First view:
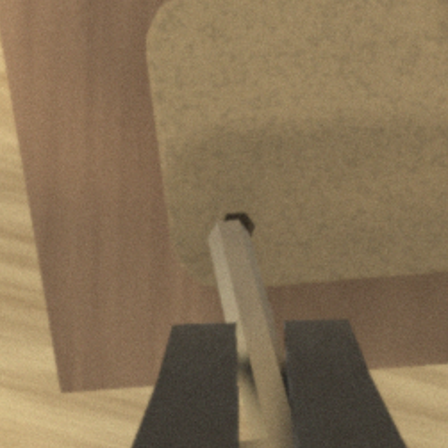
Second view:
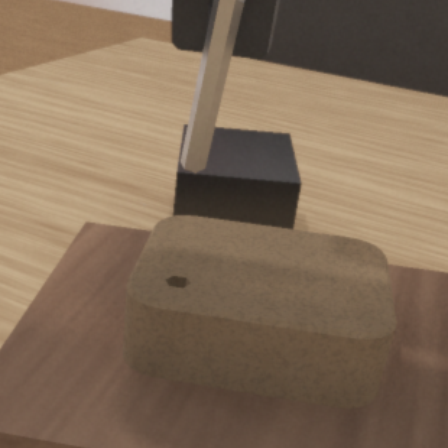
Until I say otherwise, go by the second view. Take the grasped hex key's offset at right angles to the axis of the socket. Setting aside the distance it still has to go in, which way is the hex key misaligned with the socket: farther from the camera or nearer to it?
Farther
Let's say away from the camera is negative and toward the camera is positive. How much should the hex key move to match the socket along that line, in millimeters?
+7 mm
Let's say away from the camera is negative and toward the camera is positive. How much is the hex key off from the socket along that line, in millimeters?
-7 mm
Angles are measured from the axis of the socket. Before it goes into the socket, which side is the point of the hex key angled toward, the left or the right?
It's angled toward the left.
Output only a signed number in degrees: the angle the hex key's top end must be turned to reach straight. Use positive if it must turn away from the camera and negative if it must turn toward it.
14
